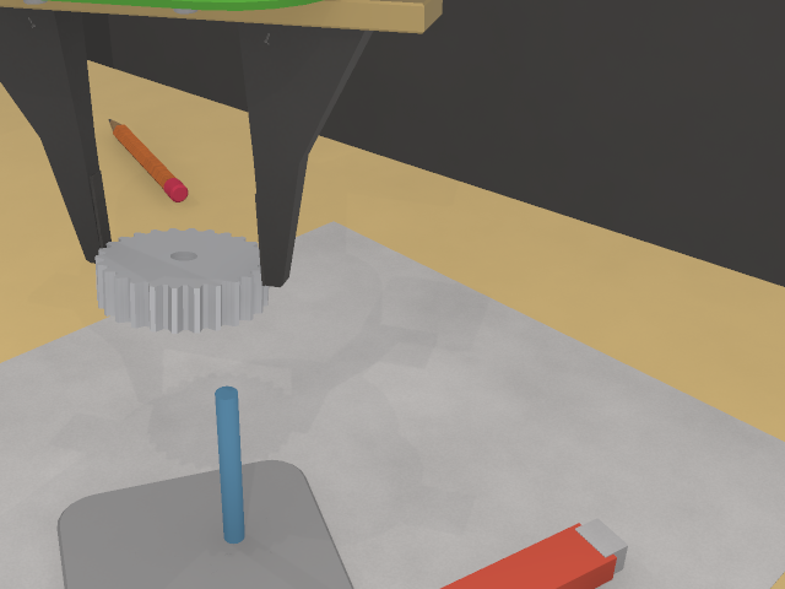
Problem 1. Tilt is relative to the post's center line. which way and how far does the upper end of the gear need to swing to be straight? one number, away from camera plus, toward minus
-8°
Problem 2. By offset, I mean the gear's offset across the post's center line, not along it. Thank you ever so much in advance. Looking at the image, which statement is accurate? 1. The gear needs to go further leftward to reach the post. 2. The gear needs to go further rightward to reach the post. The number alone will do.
2
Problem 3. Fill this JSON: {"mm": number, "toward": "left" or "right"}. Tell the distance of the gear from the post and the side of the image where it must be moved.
{"mm": 9.1, "toward": "right"}
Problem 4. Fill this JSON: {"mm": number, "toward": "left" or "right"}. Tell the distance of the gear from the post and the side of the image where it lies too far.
{"mm": 9.1, "toward": "left"}
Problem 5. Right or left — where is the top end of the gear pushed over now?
It is pushed over to the right.
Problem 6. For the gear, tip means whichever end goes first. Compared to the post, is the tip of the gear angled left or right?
Left.
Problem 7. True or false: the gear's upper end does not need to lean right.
true
